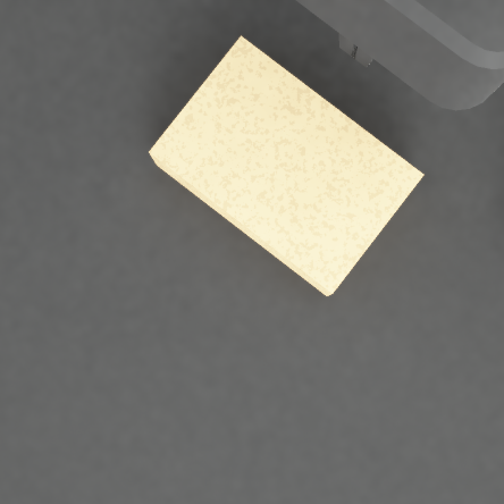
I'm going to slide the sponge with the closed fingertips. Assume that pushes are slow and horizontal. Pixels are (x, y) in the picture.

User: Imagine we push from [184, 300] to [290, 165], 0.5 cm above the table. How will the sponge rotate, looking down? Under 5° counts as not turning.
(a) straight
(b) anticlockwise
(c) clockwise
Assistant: a
